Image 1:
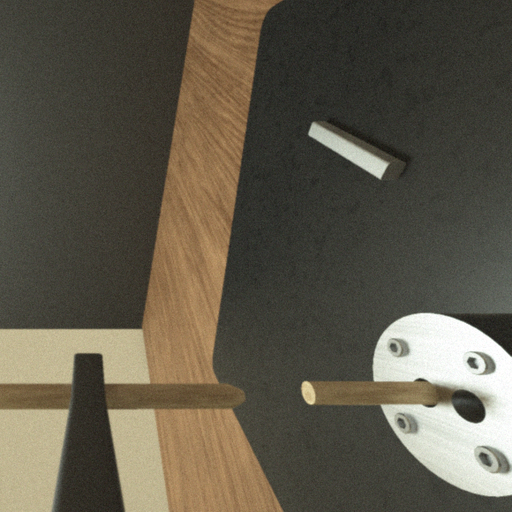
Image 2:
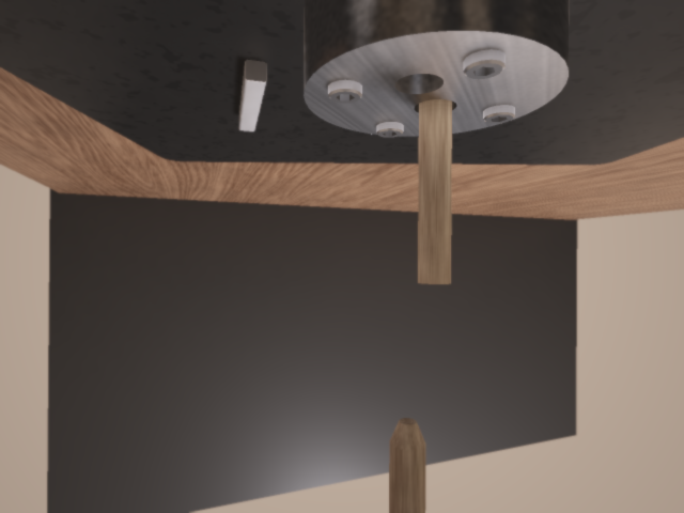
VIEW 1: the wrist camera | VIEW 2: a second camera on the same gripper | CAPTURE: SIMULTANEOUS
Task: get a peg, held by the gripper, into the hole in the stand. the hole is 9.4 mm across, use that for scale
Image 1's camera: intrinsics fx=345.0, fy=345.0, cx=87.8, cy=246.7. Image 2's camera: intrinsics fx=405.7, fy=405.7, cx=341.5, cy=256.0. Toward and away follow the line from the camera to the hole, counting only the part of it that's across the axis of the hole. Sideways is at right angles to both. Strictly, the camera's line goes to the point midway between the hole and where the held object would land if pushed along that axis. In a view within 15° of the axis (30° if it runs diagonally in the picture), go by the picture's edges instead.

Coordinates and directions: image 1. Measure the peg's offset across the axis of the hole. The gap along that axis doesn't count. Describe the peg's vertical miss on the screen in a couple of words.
Too far up

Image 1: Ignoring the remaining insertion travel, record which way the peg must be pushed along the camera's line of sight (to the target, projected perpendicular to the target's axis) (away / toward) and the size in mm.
Toward, 1.0 mm

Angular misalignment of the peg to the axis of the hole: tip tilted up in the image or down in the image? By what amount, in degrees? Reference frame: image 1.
up, 0.1°

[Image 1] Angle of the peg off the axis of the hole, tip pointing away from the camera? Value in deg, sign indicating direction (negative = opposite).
0.2
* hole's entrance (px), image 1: (467, 406)
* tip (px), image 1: (242, 396)
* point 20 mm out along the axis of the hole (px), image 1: (401, 406)
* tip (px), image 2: (407, 421)
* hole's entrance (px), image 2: (419, 84)
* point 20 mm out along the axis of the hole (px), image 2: (418, 186)
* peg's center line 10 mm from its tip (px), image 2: (407, 471)
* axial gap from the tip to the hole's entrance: 66.9 mm
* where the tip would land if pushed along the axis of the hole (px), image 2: (409, 90)
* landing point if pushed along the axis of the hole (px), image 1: (460, 396)
